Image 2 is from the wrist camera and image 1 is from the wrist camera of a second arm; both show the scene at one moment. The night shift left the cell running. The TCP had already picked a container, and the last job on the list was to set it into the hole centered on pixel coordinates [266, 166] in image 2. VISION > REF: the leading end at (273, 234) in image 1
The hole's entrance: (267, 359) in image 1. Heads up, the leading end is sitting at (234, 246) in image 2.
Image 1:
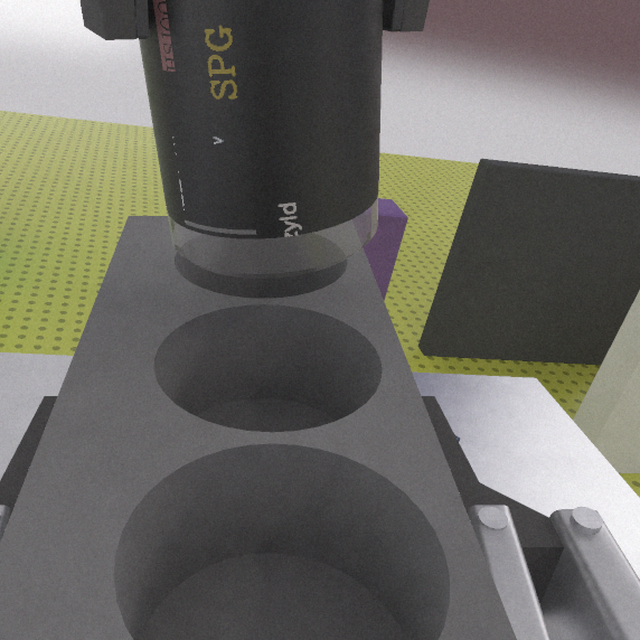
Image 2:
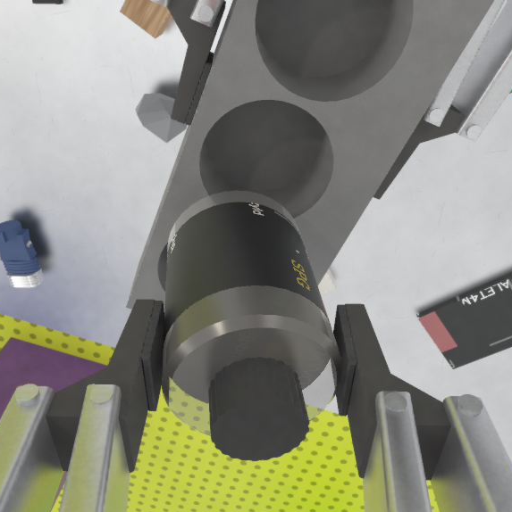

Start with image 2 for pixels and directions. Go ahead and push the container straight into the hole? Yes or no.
No. Swing the container's tail end 5° to the left, pivoting on its leading end. Shift the container 11.2 mm to the right and 21.0 mm toward the viewer. Then guide it straight in.

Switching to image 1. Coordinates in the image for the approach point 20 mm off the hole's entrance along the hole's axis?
(269, 267)

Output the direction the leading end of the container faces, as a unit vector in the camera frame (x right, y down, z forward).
[0.09, 0.84, 0.54]

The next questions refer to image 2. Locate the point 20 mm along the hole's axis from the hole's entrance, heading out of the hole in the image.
(268, 194)

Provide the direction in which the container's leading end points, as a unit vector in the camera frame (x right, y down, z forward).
[-0.09, -0.59, 0.80]

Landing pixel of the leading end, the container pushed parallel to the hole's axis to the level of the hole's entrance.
(235, 221)

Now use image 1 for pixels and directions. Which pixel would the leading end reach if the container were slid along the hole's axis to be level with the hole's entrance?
(271, 301)

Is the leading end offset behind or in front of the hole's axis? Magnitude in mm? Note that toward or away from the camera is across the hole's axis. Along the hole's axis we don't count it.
23.8 mm behind

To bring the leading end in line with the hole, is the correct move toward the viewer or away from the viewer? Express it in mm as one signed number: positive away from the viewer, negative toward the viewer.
-23.8

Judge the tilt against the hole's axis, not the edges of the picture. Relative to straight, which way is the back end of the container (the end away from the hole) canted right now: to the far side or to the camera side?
Camera side

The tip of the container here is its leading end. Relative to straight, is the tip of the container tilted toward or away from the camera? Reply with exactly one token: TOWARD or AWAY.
AWAY
